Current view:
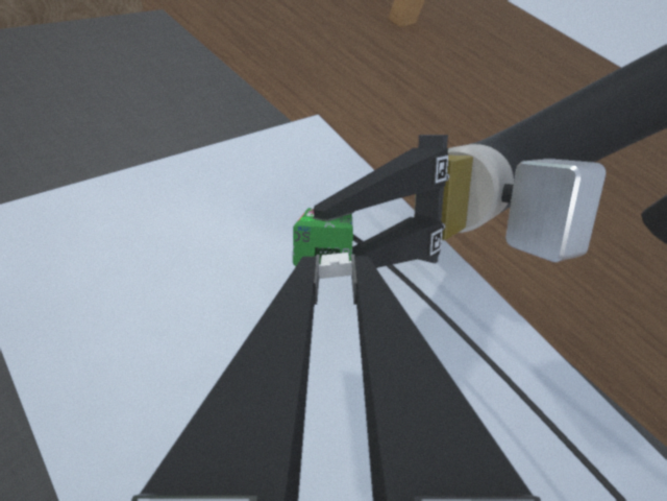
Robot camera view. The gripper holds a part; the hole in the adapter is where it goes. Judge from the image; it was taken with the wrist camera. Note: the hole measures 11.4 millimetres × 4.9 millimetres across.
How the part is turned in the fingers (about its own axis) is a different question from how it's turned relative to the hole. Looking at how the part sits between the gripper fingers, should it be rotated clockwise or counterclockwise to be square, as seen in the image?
Clockwise
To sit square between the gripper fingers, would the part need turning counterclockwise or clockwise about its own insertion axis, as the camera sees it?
Clockwise
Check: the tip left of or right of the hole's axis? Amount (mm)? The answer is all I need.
Right, 4 mm
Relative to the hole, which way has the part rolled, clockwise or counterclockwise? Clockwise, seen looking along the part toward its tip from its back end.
Counterclockwise
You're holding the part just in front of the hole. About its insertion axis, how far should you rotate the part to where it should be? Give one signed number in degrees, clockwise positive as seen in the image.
+9°
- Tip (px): (335, 259)
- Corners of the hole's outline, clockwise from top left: (314, 247), (340, 248), (340, 259), (314, 258)
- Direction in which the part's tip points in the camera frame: [0.01, -0.24, 0.97]
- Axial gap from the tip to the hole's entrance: 8 mm
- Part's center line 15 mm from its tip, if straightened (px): (333, 270)
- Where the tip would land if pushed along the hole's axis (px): (336, 254)
